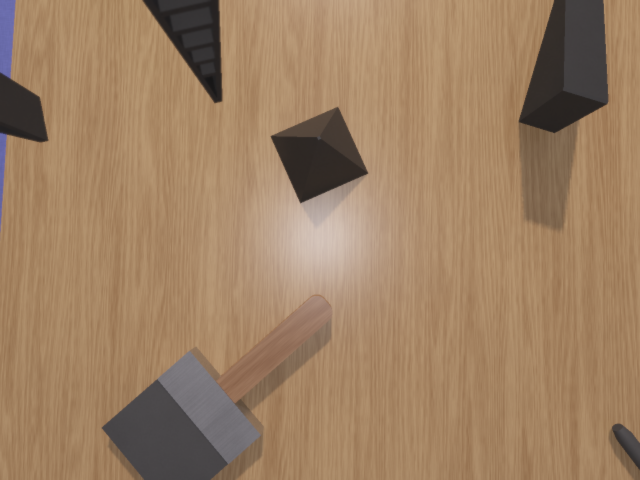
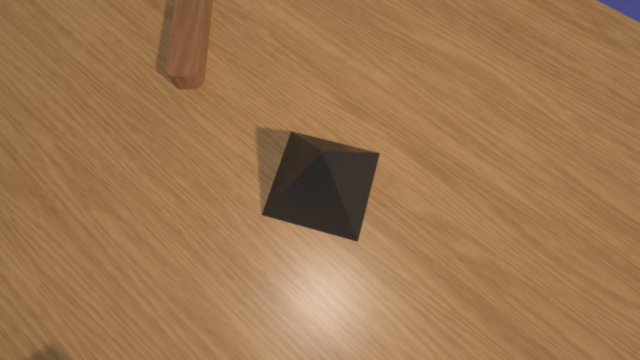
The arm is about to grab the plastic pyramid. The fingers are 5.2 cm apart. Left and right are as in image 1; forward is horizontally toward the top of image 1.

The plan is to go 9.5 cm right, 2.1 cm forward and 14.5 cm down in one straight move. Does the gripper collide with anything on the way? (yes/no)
yes
